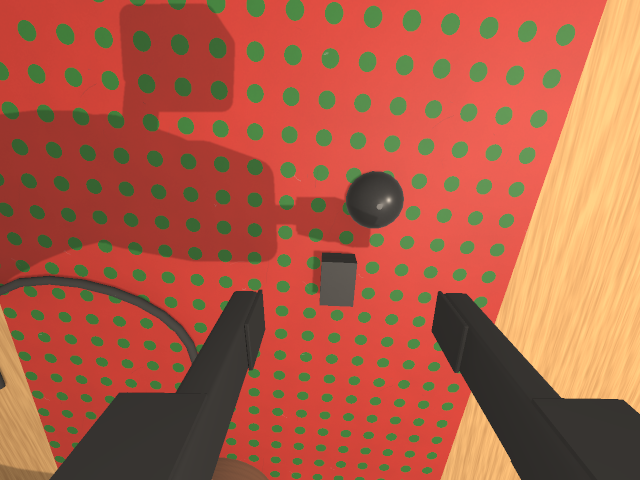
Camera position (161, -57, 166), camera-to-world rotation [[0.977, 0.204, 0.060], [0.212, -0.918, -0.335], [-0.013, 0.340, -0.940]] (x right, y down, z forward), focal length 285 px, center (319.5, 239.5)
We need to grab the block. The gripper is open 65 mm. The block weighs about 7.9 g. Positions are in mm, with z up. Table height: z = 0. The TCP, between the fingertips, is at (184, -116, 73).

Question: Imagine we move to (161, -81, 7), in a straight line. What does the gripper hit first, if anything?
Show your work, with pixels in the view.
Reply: Path of the gripper's tip: (348, 310) to (315, 180)
Height above the table: 73 mm to 7 mm
After 67 mm, a finger hits the dome at (380, 209).
Answer: The dome

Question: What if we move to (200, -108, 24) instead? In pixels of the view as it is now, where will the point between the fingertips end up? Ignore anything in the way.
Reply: (375, 251)

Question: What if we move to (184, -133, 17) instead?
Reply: (334, 279)

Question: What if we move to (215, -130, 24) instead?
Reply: (390, 292)
